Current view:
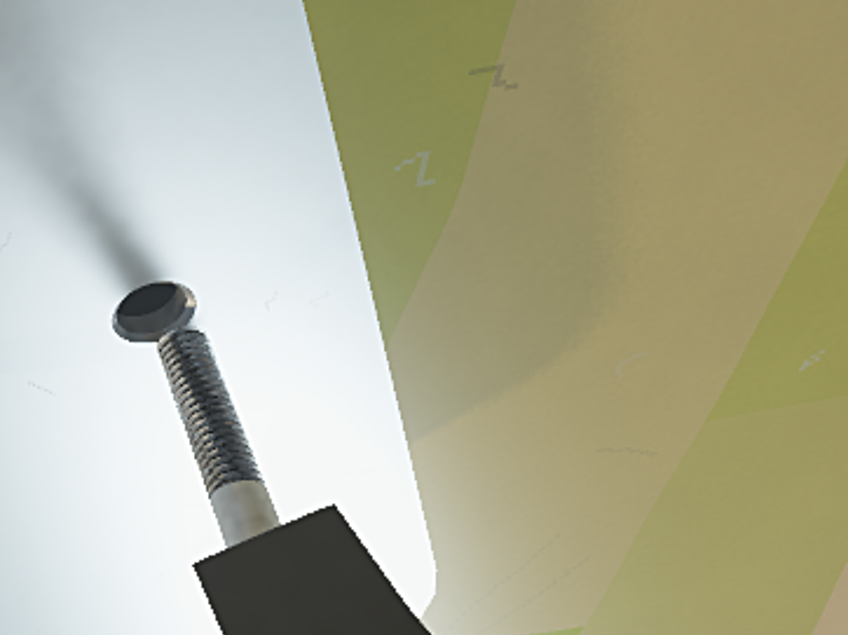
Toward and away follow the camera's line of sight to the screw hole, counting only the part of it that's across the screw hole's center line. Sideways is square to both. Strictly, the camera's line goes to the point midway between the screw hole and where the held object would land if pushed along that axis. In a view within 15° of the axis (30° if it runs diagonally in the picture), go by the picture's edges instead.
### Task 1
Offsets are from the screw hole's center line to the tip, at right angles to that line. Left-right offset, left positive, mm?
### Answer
-1 mm
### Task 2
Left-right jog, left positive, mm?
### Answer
1 mm
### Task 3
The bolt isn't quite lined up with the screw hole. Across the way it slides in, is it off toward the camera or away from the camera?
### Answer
away
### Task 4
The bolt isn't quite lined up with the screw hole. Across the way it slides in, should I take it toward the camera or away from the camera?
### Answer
toward
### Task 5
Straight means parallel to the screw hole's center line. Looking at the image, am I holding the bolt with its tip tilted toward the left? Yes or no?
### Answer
No
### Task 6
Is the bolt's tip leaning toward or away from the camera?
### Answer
It's leaning toward the camera.
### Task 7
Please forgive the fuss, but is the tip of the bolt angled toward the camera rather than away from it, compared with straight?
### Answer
Yes
